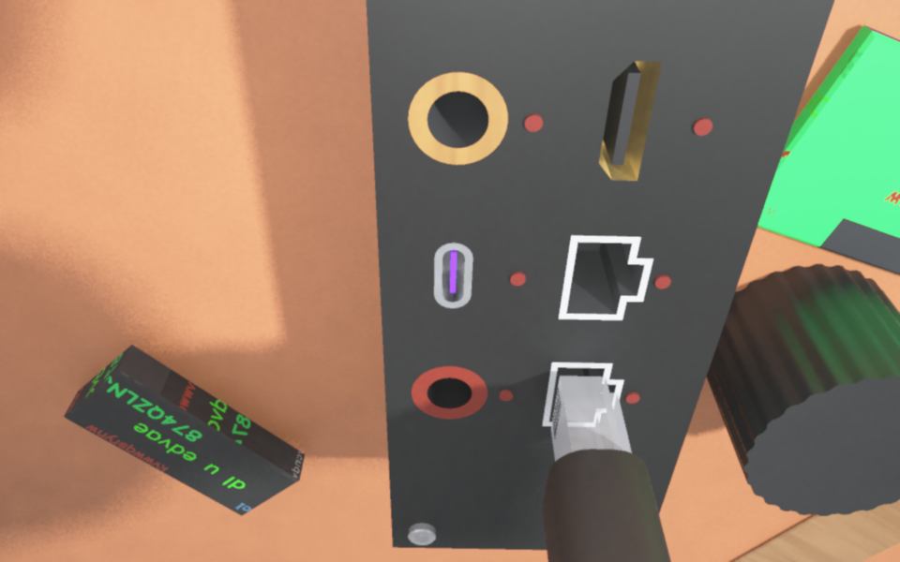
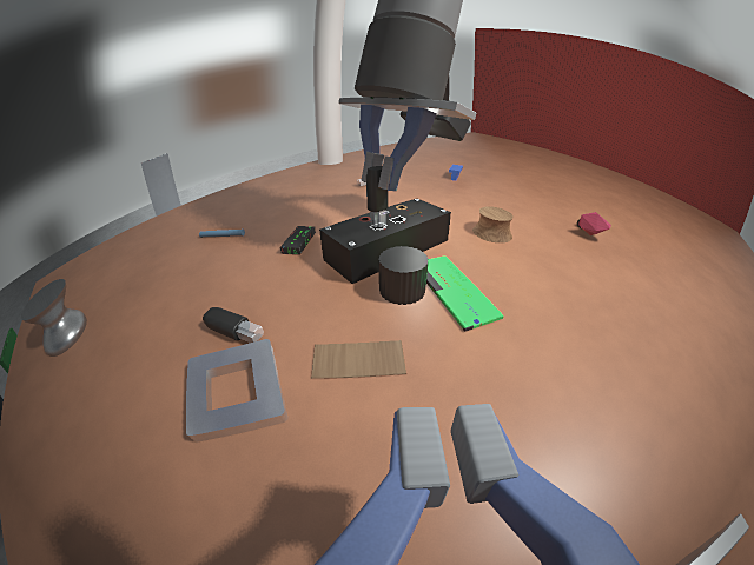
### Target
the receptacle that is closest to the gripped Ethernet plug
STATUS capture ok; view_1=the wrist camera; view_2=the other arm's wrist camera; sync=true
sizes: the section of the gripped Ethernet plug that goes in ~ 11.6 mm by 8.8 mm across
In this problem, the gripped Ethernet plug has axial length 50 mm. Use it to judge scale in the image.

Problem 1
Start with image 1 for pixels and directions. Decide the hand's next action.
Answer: It's lined up and straight, so slide it straight in.
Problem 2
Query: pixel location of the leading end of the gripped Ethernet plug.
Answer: (577, 402)
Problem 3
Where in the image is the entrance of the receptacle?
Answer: (576, 395)
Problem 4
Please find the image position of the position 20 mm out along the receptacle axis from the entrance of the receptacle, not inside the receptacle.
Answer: (596, 511)
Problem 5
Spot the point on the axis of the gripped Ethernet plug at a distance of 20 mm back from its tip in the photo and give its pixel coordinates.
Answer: (598, 521)
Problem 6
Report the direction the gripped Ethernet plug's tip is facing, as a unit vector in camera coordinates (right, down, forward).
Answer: [0.01, -0.62, 0.79]
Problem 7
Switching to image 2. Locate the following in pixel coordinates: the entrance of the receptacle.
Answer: (378, 226)
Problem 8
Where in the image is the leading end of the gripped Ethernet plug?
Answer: (378, 224)
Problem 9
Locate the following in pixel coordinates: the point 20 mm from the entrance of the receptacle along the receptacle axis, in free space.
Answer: (377, 204)
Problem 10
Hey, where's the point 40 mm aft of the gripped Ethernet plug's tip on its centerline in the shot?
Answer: (377, 179)
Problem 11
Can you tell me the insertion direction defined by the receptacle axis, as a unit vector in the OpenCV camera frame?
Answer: [0.02, 0.80, 0.59]
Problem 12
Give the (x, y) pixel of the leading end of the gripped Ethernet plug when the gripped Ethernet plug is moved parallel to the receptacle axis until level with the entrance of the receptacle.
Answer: (378, 226)
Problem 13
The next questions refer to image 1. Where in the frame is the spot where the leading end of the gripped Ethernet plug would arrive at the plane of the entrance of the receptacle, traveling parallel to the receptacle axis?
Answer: (576, 395)
